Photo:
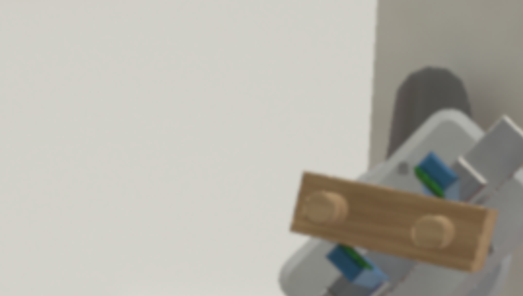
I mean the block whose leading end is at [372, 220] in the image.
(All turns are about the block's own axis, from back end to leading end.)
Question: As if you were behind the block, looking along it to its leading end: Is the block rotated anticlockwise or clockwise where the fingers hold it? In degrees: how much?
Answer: Clockwise, 31 degrees

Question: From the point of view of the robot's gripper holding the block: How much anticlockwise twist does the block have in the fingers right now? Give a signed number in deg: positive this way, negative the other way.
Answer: -31

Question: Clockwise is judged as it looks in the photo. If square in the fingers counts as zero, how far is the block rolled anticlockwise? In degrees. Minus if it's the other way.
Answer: 31
